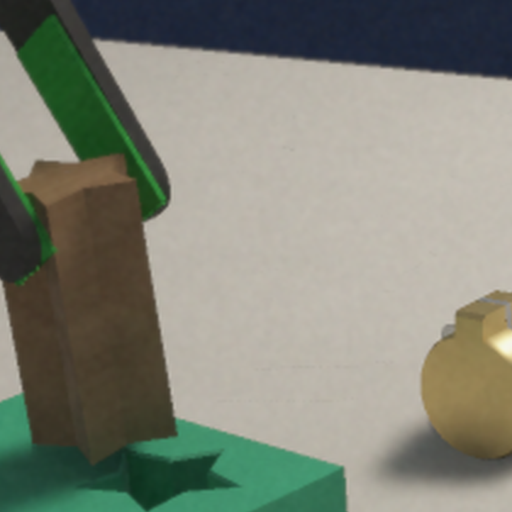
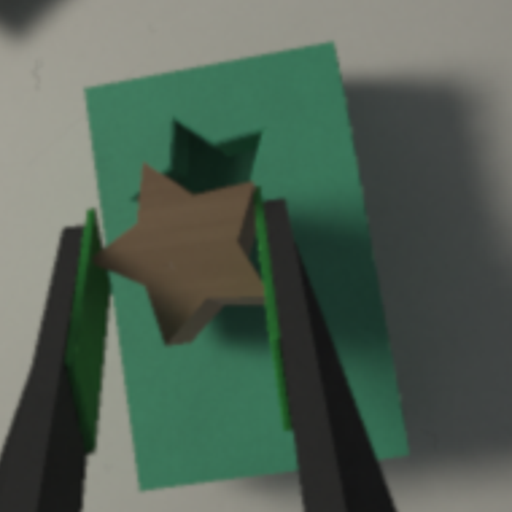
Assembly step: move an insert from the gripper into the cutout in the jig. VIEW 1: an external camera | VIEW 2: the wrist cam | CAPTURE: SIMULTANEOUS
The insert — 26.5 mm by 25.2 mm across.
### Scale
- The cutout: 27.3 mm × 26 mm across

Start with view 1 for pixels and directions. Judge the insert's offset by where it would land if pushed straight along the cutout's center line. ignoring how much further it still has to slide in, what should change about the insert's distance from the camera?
make it closer
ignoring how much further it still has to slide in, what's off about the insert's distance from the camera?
it's too far
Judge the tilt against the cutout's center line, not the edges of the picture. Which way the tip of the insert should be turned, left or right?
It should be turned to the left.
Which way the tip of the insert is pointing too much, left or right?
It points too much to the right.
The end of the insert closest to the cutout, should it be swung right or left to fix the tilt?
It should be swung left.
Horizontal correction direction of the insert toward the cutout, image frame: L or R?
R
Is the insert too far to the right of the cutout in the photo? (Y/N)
N
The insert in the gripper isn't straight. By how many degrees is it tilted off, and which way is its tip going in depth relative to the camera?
3°, tip away from the camera
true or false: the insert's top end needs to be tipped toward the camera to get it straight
false
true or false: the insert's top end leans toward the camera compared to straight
true
